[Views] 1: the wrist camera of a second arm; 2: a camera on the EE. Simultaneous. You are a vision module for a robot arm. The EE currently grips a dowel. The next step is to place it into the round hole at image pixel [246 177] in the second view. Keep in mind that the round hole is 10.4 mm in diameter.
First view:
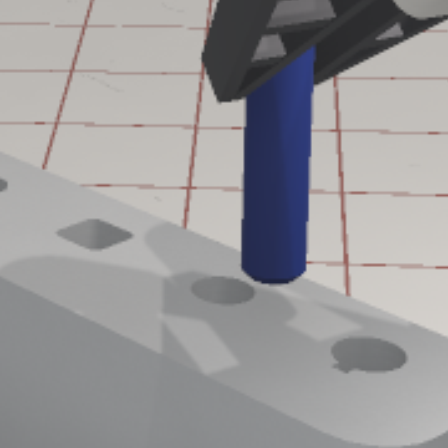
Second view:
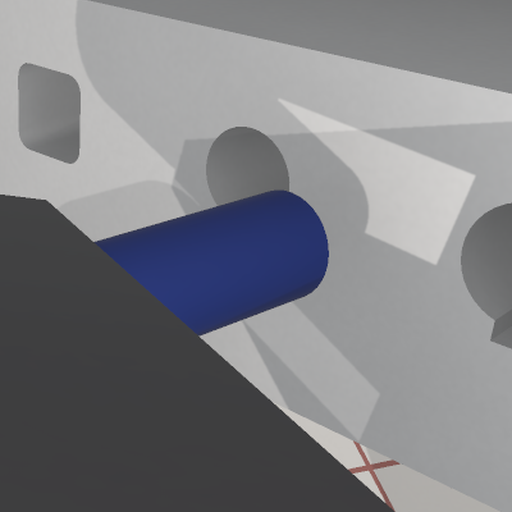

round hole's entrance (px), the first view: (222, 290)
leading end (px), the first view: (273, 276)
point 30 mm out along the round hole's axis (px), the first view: (236, 115)
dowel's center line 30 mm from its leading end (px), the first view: (279, 89)
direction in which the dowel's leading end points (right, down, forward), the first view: [0.01, 0.95, 0.31]
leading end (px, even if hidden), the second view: (294, 241)
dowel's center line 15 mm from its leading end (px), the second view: (175, 280)
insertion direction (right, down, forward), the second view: [0.74, -0.34, 0.58]
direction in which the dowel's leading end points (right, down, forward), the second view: [0.80, -0.28, 0.54]
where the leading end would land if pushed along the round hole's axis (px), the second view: (336, 221)
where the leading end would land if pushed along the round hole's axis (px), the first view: (269, 315)

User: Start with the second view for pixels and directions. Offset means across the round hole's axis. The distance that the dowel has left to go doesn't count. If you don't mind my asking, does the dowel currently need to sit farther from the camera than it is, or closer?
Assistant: farther

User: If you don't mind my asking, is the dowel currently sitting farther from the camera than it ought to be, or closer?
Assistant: closer

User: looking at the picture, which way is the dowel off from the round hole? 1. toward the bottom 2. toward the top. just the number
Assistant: 1

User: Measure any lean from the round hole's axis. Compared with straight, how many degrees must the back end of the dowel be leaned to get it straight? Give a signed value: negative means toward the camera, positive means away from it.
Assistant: -3°

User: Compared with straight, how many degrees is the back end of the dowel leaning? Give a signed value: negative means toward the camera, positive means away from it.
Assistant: +3°

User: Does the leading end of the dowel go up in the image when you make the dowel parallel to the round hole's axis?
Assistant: yes

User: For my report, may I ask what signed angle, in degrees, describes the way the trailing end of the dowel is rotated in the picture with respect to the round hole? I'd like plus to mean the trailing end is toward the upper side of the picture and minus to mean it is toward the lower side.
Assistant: +5°
